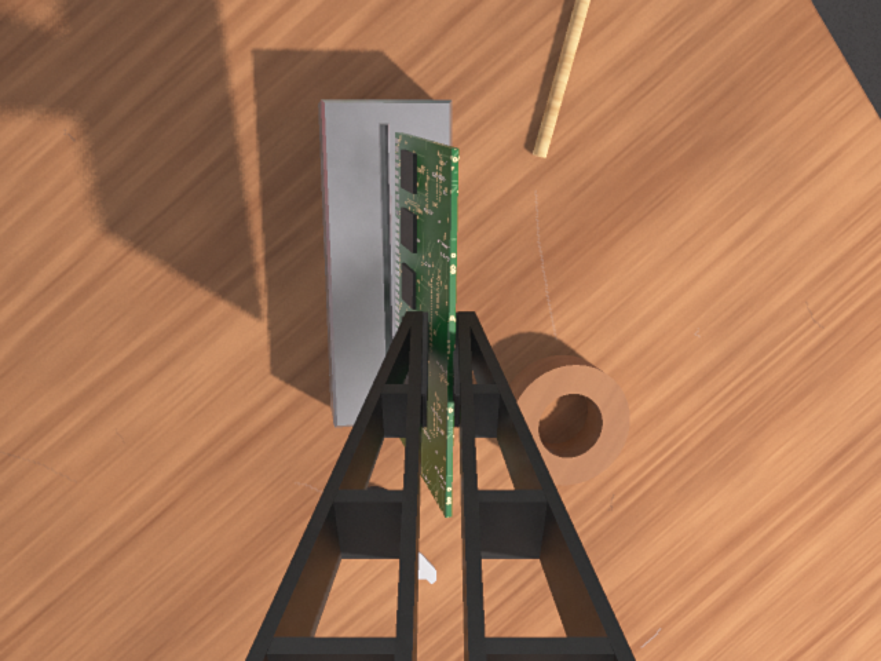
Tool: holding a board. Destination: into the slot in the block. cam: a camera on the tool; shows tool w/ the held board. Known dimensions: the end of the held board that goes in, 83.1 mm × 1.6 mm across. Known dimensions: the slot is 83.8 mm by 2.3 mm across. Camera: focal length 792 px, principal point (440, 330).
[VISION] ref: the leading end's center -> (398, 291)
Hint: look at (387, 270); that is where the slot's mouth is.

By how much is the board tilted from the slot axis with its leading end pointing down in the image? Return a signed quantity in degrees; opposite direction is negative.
-5

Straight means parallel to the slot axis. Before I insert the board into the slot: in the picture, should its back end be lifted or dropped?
Lifted

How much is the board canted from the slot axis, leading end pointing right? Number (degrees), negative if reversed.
-6

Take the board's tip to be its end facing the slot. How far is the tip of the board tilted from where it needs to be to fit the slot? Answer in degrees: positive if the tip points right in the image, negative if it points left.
-6°

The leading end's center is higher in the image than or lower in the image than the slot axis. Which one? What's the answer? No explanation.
Lower

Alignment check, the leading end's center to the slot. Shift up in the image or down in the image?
Up
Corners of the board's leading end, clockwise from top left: (394, 139), (401, 139), (401, 426), (396, 426)
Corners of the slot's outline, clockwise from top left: (380, 129), (388, 129), (394, 402), (386, 402)
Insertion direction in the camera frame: [-0.19, -0.21, 0.96]
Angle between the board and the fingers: 28 degrees
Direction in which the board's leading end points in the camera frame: [-0.29, -0.30, 0.91]
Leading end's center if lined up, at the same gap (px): (398, 283)
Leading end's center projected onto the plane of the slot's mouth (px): (387, 278)
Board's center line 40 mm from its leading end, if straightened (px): (423, 321)
